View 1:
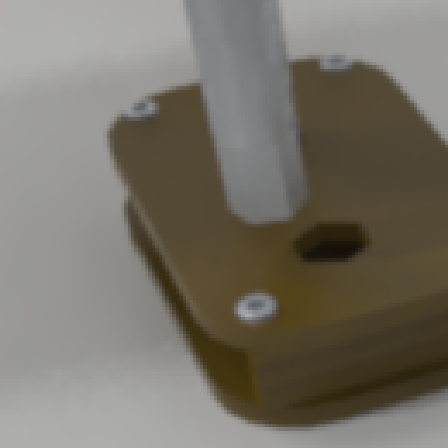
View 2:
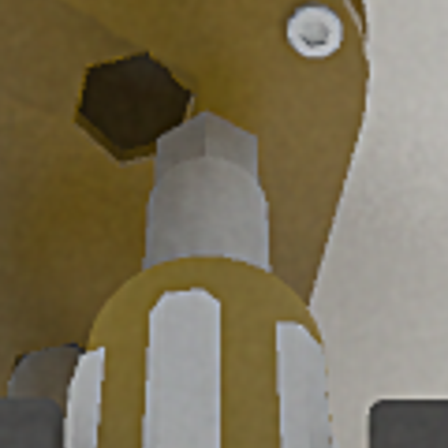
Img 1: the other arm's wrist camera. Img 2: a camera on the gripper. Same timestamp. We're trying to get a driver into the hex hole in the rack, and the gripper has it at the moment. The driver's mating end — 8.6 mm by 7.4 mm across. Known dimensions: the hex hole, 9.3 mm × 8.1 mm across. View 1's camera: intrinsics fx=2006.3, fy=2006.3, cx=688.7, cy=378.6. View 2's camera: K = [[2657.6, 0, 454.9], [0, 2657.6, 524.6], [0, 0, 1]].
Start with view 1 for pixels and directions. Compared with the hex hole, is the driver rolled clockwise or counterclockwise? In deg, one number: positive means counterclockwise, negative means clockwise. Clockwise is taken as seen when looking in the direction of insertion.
+16
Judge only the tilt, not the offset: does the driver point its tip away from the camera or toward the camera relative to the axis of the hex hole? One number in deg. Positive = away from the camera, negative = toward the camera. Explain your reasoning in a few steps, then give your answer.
If it were straight, the driver would be seen about 59° from end-on
It's seen about 58° from end-on
Its rear end leans 59 - 58 = 1° toward the camera, so its tip points away from the camera
So: +1
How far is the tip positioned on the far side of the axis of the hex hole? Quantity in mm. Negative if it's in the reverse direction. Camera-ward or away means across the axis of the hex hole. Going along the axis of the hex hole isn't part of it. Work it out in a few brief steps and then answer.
View 1: tip at (270, 206), hex hole at (332, 240)
View 2: tip at (208, 162), hex hole at (133, 109)
Let g be the gap along the axis, d the offset away from view 1's camera, and s the offset to the right in view 1
s ≈ -6.1 mm
In view 1 it looks 4.6 mm out along the axis: 0.85 g + 0.53 d + 0.01 s = 4.6
In view 2 it looks 2.7 mm out along the axis: 0.37 g + 0.89 d - 0.26 s = 2.7
Solving: g = 6.3 mm, d = -1.4 mm
So: -1.4
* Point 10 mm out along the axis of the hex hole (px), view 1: (320, 163)
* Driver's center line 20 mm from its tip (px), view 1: (236, 45)
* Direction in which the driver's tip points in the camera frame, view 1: [0.05, 0.78, 0.63]
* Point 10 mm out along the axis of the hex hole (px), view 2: (123, 159)
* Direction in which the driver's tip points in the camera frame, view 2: [-0.08, -0.49, 0.87]
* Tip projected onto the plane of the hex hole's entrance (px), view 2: (211, 131)
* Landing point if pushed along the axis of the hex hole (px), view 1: (278, 254)
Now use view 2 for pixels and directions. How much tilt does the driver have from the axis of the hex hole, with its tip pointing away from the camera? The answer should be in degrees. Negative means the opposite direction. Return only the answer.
+1
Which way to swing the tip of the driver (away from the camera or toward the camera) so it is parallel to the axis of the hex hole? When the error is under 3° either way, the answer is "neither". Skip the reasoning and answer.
neither
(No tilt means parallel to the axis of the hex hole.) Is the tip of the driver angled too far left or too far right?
Too far left
